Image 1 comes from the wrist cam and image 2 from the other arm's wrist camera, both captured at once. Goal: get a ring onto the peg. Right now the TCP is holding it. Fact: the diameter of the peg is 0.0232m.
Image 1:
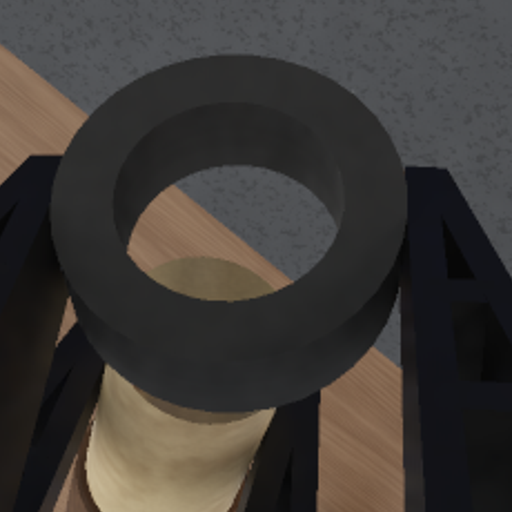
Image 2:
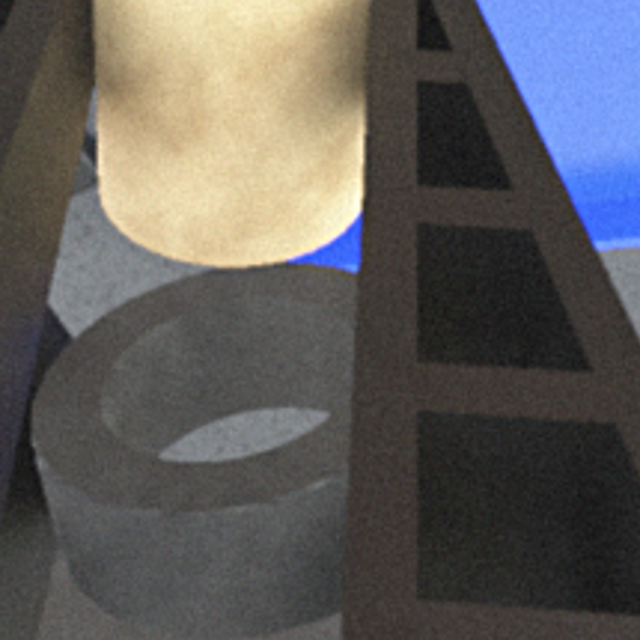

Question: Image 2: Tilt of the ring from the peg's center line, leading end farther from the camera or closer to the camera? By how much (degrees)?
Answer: 6° farther
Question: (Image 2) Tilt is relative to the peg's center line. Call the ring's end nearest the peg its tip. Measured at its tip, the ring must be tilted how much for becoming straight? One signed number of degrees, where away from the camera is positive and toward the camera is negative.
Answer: -6°
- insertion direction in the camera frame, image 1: [-0.17, 0.58, 0.80]
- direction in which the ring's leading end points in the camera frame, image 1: [0.04, 0.57, 0.82]
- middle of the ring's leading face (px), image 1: (234, 256)
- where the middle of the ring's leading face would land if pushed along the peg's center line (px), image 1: (206, 339)
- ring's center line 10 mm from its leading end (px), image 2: (250, 464)
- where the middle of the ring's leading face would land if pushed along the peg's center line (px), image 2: (230, 185)
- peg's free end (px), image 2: (232, 183)
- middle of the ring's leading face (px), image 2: (230, 374)
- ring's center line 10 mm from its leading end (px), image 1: (229, 211)
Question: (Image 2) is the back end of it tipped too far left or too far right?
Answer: right
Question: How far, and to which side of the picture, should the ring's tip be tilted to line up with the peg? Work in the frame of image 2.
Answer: 11° to the right
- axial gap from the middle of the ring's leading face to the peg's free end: 21 mm
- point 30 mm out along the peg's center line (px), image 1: (248, 212)
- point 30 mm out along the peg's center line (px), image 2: (231, 449)
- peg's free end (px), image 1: (206, 337)
